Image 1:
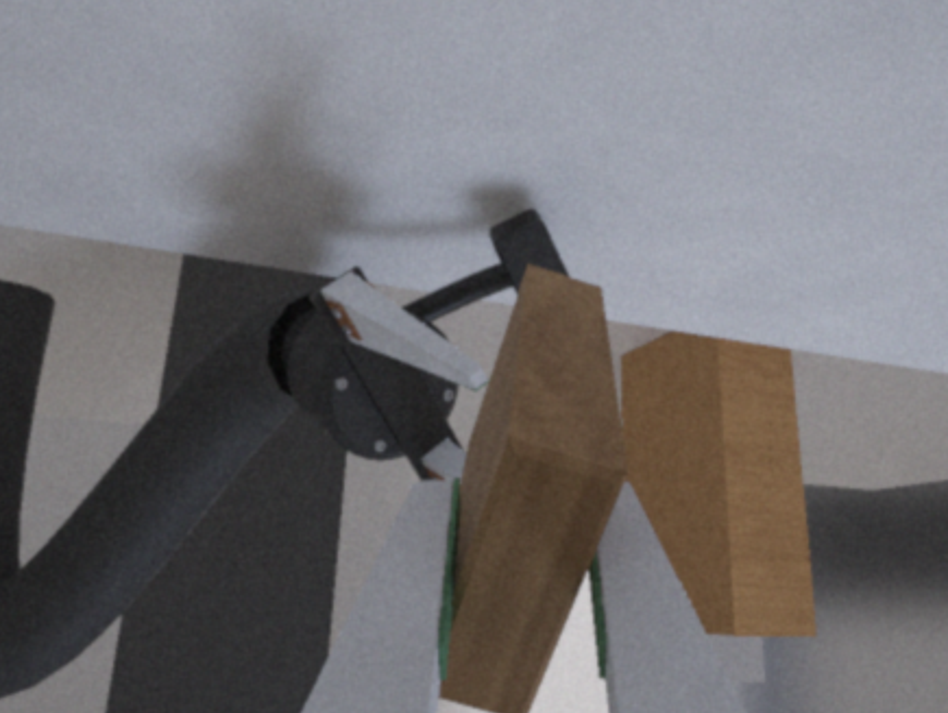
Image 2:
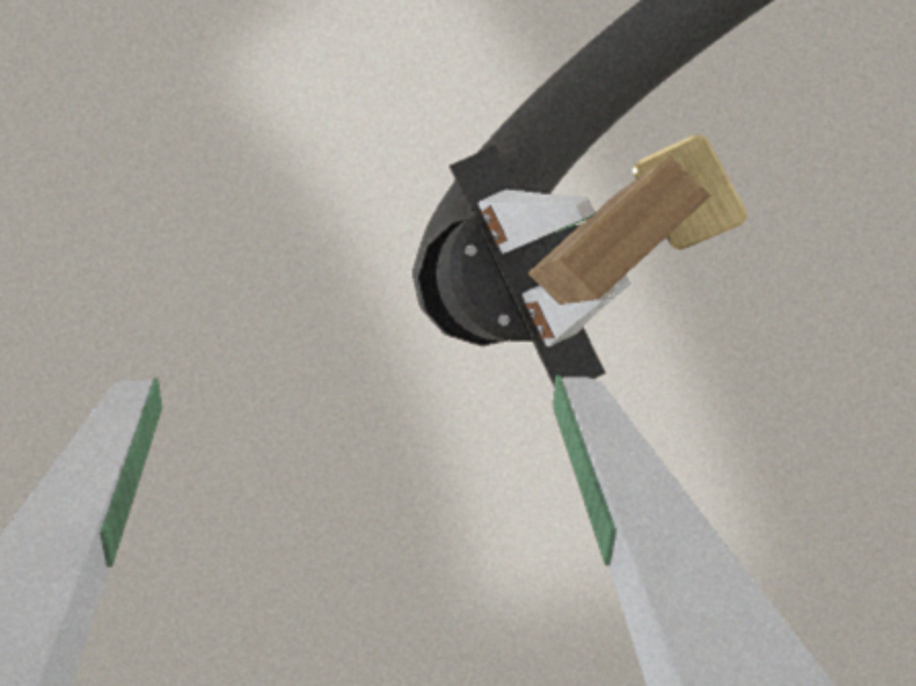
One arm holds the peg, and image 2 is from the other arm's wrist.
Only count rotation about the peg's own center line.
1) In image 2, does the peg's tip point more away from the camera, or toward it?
toward

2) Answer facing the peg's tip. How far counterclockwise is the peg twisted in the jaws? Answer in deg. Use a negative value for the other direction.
17.8
